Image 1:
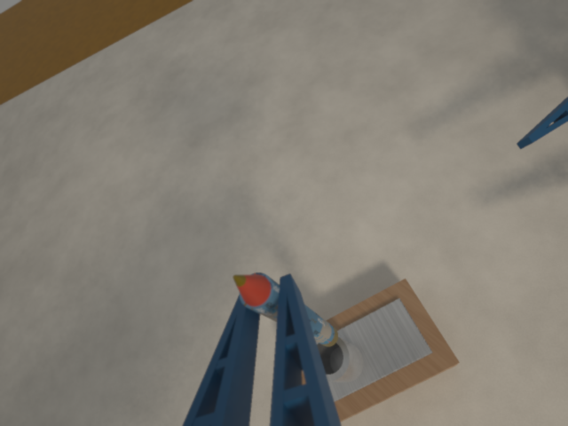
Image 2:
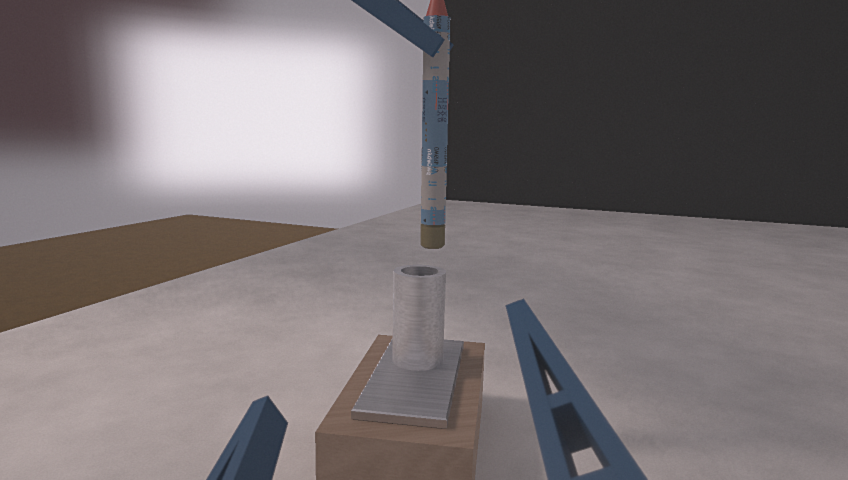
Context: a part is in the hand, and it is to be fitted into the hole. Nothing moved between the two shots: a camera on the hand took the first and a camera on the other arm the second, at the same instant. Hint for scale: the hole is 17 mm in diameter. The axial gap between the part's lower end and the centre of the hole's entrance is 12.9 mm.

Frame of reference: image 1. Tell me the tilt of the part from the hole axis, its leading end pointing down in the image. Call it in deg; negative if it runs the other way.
1

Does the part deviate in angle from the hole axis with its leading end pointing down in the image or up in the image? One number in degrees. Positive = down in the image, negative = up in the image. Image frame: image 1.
1

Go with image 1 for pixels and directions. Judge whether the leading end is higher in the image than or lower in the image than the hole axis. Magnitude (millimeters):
Higher, 9.8 mm

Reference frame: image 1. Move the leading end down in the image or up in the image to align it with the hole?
Down

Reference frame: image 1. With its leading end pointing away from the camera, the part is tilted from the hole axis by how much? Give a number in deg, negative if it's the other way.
2

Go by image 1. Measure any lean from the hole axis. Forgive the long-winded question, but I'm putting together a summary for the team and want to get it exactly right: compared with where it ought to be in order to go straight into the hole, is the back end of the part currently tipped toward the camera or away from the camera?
Toward
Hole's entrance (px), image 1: (327, 356)
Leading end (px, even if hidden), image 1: (328, 335)
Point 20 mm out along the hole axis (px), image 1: (316, 353)
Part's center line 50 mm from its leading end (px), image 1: (299, 317)
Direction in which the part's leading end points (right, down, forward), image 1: [0.32, 0.44, 0.84]
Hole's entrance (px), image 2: (419, 270)
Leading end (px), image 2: (432, 246)
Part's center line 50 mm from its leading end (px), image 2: (434, 126)
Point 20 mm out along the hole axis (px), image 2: (420, 226)
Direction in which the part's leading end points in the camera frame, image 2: [-0.01, 0.97, 0.23]
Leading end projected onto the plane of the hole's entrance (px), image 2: (431, 276)
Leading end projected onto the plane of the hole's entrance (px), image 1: (334, 338)

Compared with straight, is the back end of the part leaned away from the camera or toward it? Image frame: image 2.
Toward the camera

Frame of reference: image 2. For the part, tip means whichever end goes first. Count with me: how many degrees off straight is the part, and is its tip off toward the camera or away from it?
2 degrees, away from the camera.

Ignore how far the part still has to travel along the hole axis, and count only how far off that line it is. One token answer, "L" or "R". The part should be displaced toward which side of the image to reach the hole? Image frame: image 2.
L

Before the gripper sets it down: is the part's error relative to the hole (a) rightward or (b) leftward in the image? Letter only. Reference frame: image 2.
a
